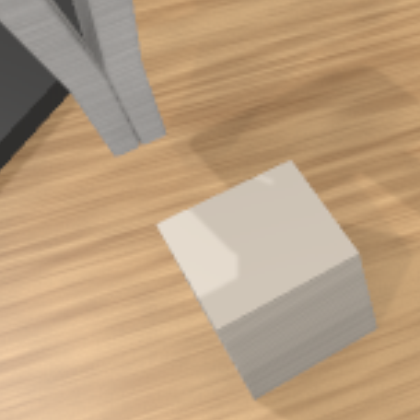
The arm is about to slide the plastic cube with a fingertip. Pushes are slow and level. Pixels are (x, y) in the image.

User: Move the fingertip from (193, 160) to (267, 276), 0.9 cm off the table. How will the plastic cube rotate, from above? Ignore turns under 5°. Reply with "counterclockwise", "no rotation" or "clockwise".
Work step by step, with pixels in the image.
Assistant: In the image, it goes mostly down.
The center of mass is at (272, 279). Projected to the push's height, it's at (281, 300).
The push's line passes through the center of mass.
Pushing down, through the center of mass, slides it with almost no turn.
Answer: no rotation
